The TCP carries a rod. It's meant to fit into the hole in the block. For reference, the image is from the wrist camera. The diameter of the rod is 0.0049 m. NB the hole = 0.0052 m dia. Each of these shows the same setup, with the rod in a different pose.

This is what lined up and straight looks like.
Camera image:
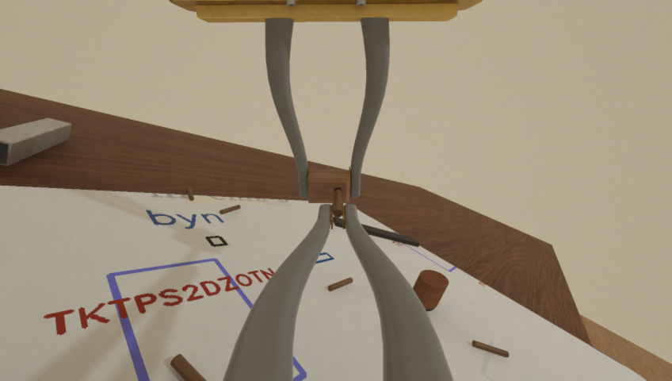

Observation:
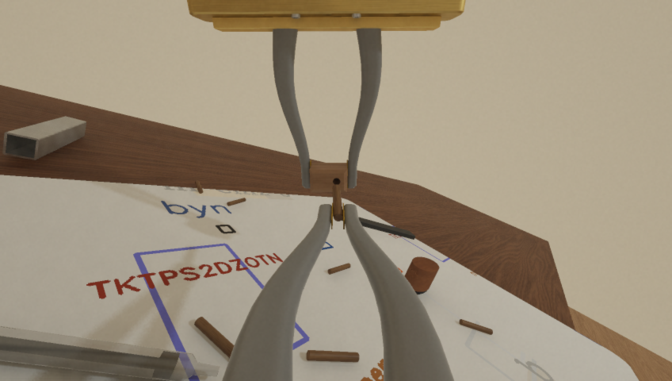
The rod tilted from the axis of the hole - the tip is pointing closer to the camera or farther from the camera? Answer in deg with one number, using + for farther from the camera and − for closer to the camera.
-11
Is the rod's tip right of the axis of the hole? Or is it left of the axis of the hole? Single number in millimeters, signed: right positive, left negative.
-0.2
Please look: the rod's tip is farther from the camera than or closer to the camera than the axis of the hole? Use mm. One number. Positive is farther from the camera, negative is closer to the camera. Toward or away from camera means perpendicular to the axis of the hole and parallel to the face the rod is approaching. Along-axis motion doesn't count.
-3.3
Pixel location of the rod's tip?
[336, 187]
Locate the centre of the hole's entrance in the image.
[336, 181]
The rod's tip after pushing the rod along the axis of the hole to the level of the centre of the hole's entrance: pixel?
[336, 176]
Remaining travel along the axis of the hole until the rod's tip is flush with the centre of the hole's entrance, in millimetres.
23.5 mm

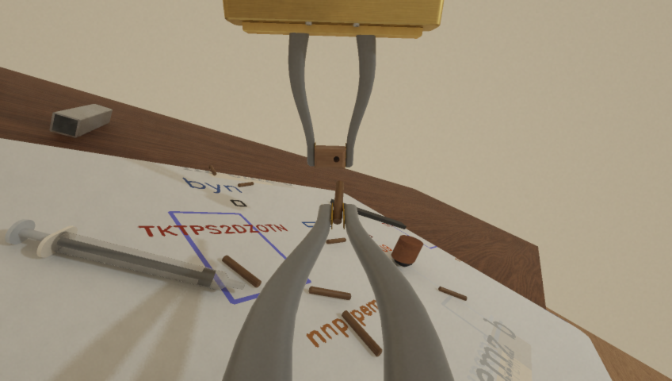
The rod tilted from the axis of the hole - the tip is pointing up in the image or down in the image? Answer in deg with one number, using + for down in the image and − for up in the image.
-22
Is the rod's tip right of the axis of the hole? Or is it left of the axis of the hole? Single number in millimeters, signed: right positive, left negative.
2.4
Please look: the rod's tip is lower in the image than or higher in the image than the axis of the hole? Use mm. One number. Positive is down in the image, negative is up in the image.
1.7
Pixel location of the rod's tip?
[339, 183]
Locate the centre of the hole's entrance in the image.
[336, 159]
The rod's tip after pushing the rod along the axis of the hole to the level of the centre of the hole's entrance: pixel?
[339, 161]
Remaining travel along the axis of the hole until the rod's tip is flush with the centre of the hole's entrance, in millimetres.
Hard to tell from nearly end-on: probably 49 to 72 mm. A side view would settle it.

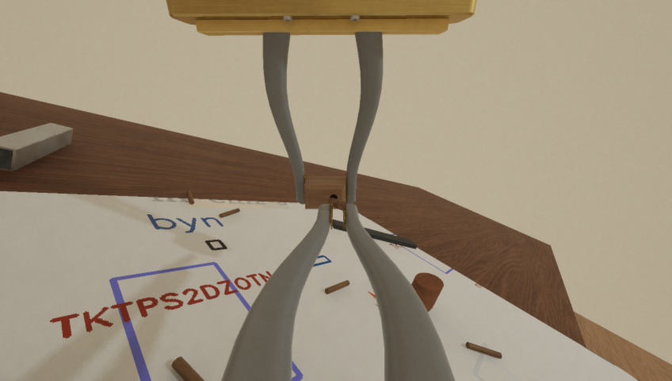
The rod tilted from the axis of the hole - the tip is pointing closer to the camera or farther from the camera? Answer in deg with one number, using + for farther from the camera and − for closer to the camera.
18
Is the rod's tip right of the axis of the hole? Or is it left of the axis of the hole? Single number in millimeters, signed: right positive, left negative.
-1.3
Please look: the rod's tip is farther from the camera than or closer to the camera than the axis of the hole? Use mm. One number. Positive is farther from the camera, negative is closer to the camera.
0.1
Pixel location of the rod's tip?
[331, 201]
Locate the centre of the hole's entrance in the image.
[333, 198]
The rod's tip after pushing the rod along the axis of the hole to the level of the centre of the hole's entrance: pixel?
[331, 198]
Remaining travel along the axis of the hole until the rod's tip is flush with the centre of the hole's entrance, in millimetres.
6.0 mm

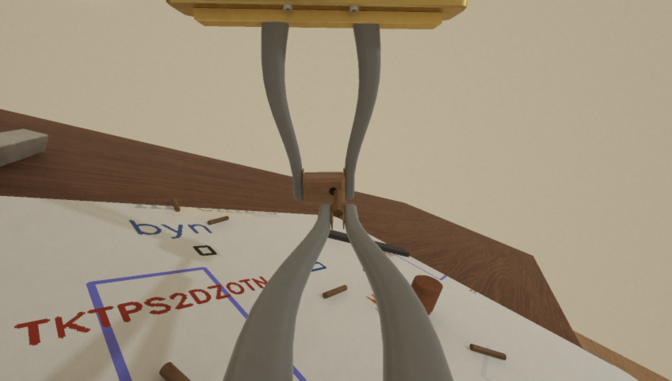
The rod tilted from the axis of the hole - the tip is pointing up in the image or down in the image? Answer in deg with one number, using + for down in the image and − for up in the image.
-4
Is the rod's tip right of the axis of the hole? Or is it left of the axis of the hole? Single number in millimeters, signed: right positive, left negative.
2.7
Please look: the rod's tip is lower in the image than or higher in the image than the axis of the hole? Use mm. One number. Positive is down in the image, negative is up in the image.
0.2
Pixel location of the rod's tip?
[337, 192]
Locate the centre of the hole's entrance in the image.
[333, 191]
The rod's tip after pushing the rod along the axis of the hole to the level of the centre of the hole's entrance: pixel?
[337, 191]
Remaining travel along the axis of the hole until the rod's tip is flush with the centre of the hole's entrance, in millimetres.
Hard to tell from nearly end-on: probably 0 to 7 mm. A side view would settle it.

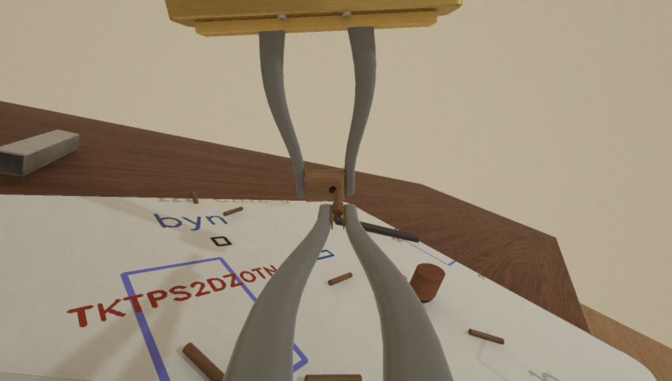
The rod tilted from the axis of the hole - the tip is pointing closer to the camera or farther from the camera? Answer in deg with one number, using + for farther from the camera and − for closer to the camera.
0
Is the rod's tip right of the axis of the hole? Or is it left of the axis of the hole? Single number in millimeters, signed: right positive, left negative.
3.2
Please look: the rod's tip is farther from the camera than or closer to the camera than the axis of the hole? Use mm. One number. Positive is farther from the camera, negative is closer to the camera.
-2.3
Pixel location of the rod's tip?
[337, 192]
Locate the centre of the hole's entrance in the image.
[332, 190]
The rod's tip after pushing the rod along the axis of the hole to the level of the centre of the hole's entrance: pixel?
[337, 186]
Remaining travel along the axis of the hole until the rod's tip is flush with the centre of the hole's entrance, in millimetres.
11.8 mm

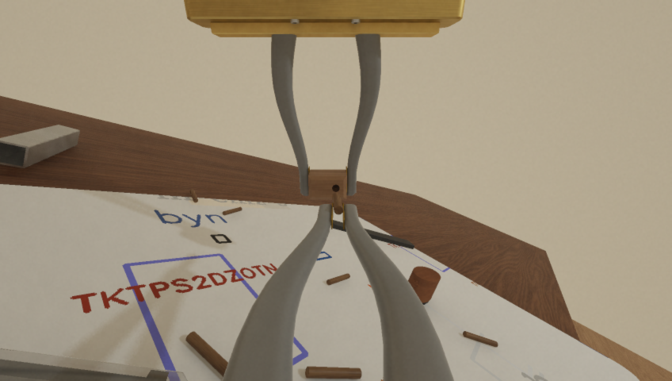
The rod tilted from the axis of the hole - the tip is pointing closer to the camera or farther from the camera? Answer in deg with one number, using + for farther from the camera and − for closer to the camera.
5
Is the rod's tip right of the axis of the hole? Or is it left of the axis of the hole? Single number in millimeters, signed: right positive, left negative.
0.0
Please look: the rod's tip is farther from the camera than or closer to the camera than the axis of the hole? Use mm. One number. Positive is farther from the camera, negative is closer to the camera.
0.0
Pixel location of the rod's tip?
[336, 196]
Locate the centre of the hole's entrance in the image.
[335, 188]
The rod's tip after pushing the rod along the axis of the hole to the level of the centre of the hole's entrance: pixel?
[335, 188]
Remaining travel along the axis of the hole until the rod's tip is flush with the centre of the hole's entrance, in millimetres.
17.2 mm

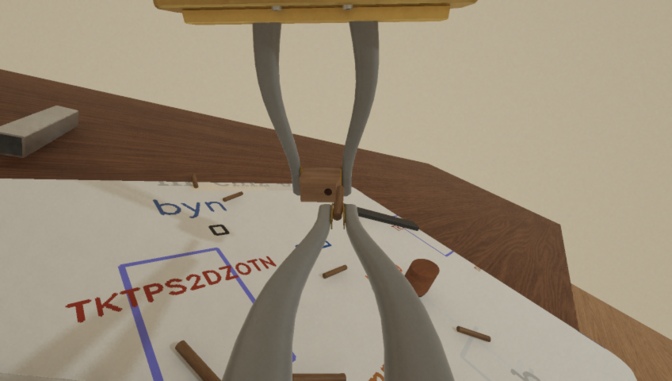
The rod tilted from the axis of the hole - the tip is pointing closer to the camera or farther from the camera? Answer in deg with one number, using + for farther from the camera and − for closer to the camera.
-3
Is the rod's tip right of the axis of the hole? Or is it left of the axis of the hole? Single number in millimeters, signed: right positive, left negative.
7.4
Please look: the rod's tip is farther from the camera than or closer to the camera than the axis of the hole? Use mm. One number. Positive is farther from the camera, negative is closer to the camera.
-6.8
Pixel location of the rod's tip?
[340, 188]
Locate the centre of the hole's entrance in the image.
[328, 192]
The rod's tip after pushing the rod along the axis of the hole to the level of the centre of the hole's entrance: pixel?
[340, 183]
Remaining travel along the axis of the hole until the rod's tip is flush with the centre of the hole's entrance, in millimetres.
7.6 mm
